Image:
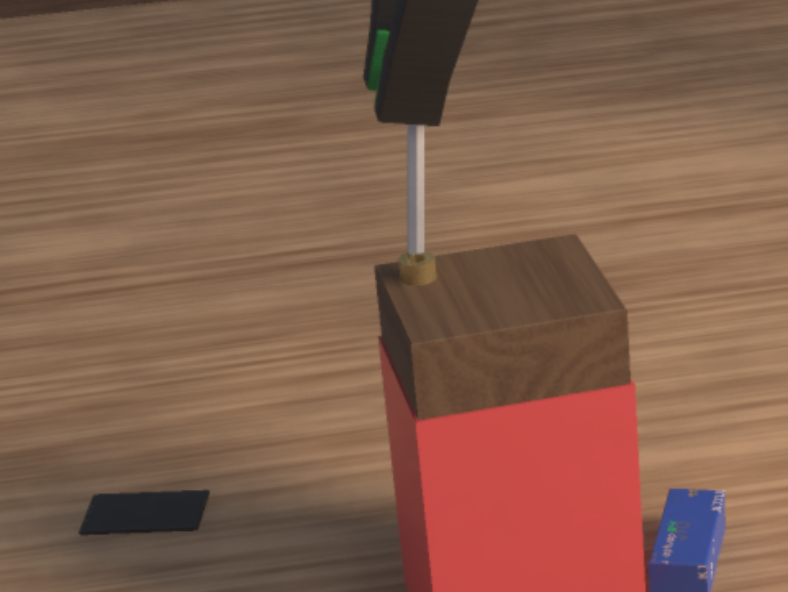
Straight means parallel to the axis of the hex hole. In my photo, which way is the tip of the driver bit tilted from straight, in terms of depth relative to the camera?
Toward the camera

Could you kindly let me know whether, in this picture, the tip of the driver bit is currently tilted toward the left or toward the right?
The tip is tilted toward the left.
